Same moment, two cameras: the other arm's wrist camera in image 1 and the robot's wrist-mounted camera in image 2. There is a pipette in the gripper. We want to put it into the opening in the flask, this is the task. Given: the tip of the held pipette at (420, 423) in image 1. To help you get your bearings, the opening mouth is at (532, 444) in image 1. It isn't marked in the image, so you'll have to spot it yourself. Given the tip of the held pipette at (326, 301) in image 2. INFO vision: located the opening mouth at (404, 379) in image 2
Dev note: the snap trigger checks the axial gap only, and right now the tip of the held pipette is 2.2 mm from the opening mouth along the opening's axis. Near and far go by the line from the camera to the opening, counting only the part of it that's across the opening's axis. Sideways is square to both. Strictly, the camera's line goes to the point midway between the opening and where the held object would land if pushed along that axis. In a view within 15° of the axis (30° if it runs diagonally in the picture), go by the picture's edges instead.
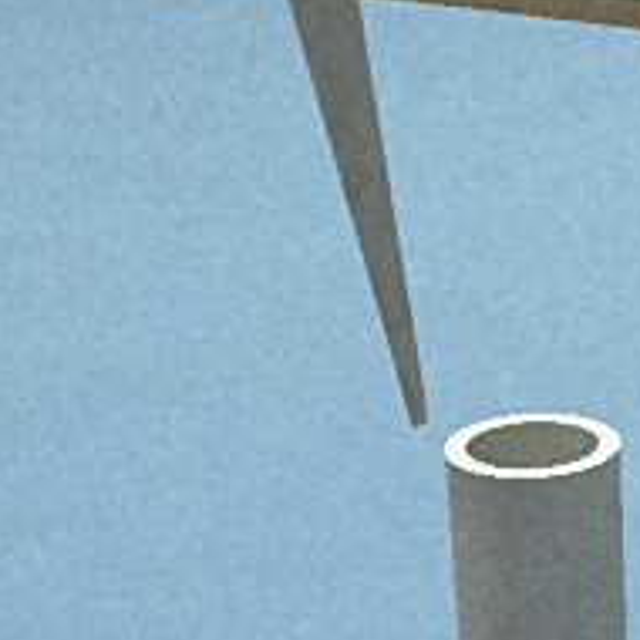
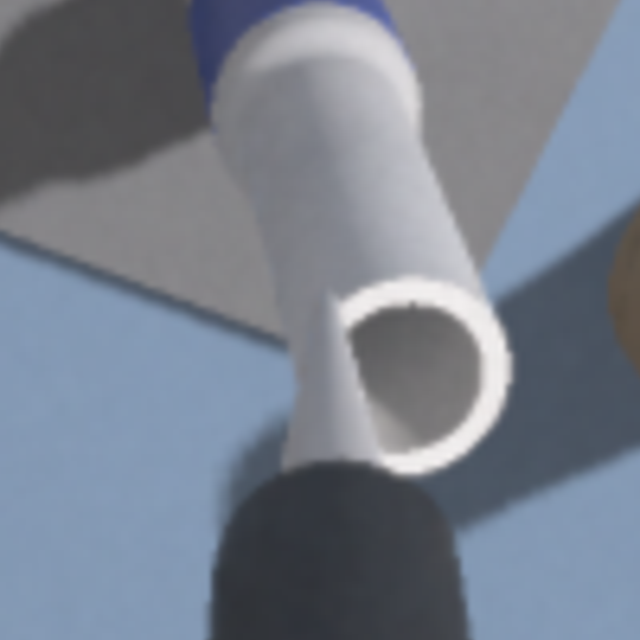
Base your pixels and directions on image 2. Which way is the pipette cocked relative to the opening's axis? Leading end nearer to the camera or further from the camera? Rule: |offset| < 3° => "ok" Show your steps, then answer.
If it were straight, the pipette would be seen about 21° from end-on
It's seen about 14° from end-on
Its rear end leans 21 - 14 = 7° nearer to the camera, so its leading end points further from the camera
=> Further
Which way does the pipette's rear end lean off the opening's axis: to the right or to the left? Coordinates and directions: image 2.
Left
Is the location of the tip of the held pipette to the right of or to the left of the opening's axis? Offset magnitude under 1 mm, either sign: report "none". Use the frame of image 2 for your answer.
Left
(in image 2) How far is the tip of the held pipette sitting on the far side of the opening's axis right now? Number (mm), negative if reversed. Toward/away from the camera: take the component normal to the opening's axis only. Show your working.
Image 2: leading end at (326, 301), opening at (404, 379)
Image 1: leading end at (420, 423), opening at (532, 444)
Let g be the gap along the axis, d the offset away from image 2's camera, and s the offset to the right in image 2
s ≈ -2.9 mm
In image 2 it looks -5.6 mm out along the axis: 0.39 g + 0.92 d + 0.02 s = -5.6
In image 1 it looks 1.8 mm out along the axis: 0.94 g - 0.11 d + 0.34 s = 1.8
Solving: g = 2.2 mm, d = -6.9 mm
=> -6.9
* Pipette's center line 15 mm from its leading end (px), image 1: (372, 211)
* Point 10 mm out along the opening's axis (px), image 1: (524, 304)
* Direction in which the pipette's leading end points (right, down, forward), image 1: [0.18, 0.86, 0.47]
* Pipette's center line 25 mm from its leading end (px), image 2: (330, 429)
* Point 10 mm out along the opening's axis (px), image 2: (426, 446)
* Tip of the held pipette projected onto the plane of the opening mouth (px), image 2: (322, 288)
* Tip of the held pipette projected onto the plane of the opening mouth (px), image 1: (422, 453)
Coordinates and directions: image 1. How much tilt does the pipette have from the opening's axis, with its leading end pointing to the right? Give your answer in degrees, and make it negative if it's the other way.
8
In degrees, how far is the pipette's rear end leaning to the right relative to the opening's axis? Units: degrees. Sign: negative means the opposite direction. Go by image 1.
-8
